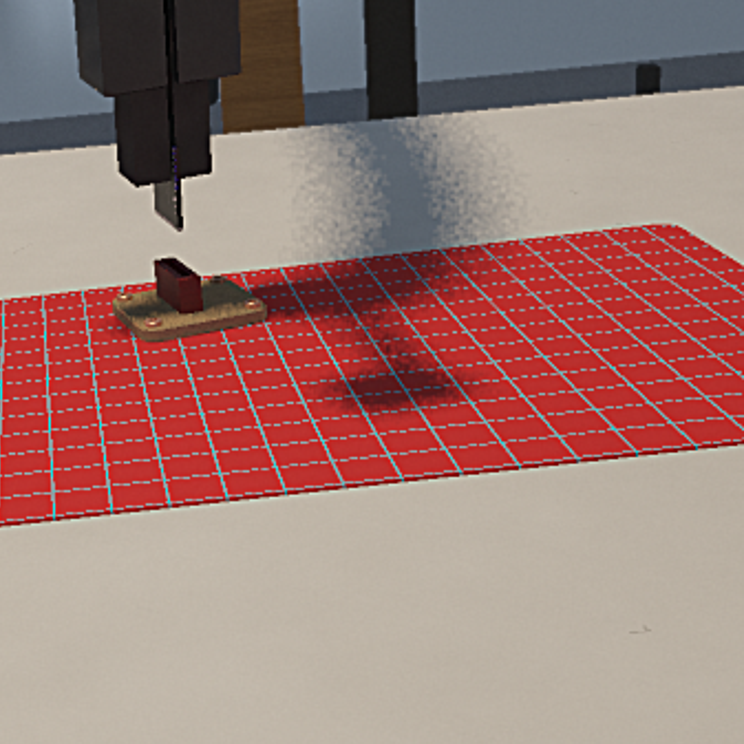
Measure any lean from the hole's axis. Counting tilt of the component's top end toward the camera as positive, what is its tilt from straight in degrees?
5°
